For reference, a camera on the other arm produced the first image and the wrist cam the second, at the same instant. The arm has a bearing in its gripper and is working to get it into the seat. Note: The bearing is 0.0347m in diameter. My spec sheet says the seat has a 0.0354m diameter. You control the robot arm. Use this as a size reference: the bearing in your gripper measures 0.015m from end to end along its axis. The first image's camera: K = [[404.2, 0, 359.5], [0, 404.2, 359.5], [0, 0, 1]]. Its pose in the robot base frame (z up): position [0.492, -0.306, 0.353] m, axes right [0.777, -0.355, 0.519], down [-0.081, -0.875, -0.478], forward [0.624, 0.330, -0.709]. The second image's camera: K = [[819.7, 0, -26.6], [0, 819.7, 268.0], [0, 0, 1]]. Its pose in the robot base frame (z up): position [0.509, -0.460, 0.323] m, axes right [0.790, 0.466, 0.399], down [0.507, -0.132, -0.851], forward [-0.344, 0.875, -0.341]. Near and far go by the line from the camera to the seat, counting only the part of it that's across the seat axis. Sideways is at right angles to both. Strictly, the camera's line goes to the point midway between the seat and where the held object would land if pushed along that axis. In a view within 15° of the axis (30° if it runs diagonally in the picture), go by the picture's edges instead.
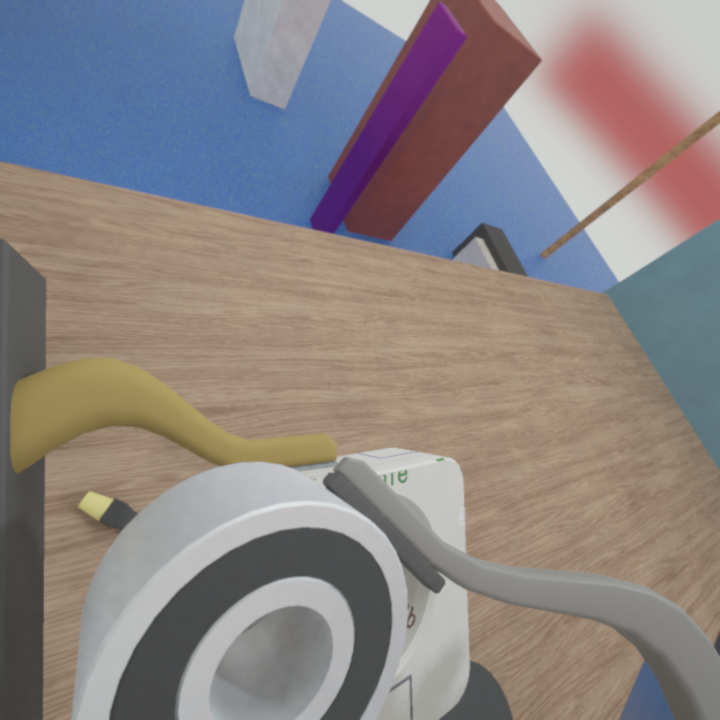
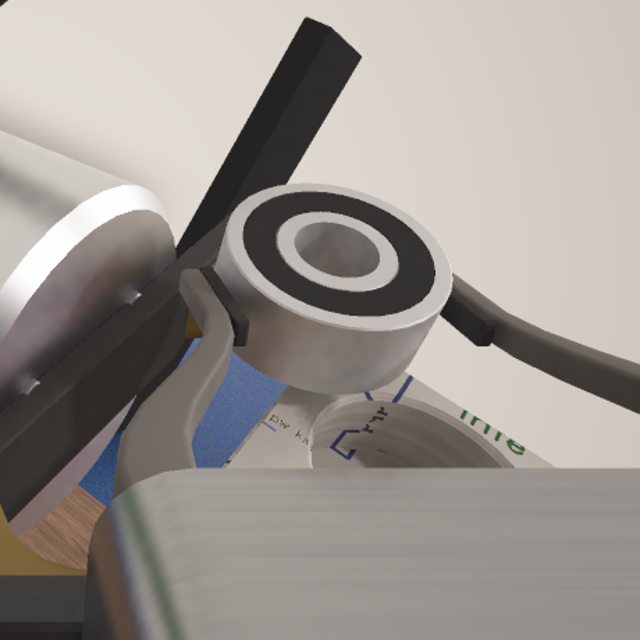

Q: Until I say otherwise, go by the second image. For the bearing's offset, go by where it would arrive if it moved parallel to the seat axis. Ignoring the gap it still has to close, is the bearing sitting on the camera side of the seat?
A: No
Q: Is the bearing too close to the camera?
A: No.
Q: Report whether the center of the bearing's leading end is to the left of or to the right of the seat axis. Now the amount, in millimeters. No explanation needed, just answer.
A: left, 29.9 mm
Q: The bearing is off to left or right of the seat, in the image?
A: Left
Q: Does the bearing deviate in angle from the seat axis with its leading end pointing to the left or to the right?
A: right
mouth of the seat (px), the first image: (373, 593)
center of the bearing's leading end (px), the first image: (235, 589)
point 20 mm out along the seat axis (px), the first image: (459, 646)
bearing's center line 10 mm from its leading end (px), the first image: (259, 637)
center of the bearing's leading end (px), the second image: (309, 314)
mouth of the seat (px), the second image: (426, 489)
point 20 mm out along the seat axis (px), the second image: (503, 414)
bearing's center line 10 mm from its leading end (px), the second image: (326, 273)
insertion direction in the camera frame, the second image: [-0.15, 0.71, 0.69]
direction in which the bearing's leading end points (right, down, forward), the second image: [0.00, 0.72, 0.70]
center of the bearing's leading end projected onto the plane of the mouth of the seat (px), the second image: (293, 337)
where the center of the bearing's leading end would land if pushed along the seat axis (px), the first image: (219, 572)
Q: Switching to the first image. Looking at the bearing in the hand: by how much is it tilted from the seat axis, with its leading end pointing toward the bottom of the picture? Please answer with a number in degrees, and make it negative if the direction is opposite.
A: -9
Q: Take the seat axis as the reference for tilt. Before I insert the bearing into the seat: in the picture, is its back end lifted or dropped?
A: Dropped
